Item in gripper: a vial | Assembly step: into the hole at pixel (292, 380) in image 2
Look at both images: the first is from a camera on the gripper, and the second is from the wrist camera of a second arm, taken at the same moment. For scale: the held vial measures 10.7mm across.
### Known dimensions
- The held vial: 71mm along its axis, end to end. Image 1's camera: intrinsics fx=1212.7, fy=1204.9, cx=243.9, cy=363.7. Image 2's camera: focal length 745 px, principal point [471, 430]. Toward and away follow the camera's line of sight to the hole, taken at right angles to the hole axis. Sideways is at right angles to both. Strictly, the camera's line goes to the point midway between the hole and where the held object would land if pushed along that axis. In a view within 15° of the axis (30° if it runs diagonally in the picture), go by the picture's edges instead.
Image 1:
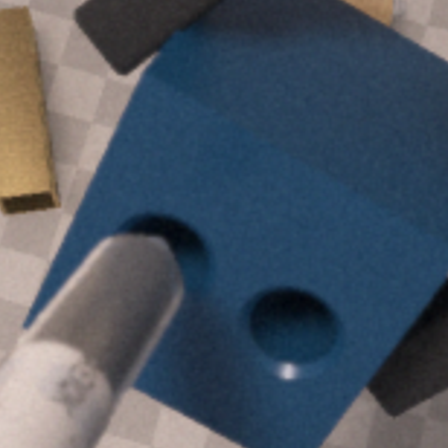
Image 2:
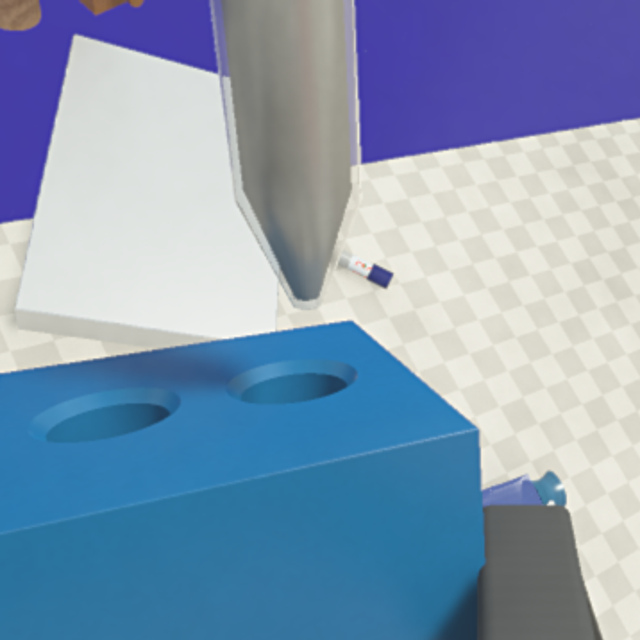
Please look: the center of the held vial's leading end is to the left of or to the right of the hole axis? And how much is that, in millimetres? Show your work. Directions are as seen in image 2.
Tip at [307, 304], hole at [292, 380]
Gap along the axis ≈ 9.7 mm
Pushed straight in, it lands at [320, 402]
Its miss has a component of 24.1 px right
Scale that way ≈ 10.03 px/mm
Offset = 24.1 / 10.03 = 2.4 mm
Answer: Right, 2.4 mm

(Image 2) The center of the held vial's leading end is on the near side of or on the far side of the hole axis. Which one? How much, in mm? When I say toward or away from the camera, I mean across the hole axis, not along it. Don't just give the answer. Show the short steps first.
Image 2: tip at [307, 304], hole at [292, 380]
Image 1: tip at [157, 248], hole at [162, 262]
Let g be the gap along the axis, d the offset away from image 2's camera, and s the offset to the right in image 2
s ≈ 2.4 mm
In image 2 it looks 6.7 mm out along the axis: 0.95 g + 0.32 d - 0.01 s = 6.7
In image 1 it looks -1.1 mm out along the axis: 0.56 g + 0.82 d - 0.12 s = -1.1
Solving: g = 9.6 mm, d = -7.6 mm
Answer: Near side, 7.6 mm

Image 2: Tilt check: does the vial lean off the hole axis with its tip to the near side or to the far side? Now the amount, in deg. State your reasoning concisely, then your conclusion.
If it were straight, the vial would be seen about 76° from end-on
It's seen about 70° from end-on
Its back end leans 76 - 70 = 6° to the near side, so its tip points to the far side
Answer: Far side, 6°
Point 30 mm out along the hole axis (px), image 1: [80, 403]
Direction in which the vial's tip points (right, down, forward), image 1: [0.19, -0.45, 0.87]
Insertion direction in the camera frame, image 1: [0.23, -0.55, 0.80]
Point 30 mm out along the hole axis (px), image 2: [246, 65]
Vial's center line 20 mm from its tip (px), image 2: [288, 64]
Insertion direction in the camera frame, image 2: [0.04, 0.91, 0.41]
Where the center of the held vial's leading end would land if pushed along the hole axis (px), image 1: [180, 210]
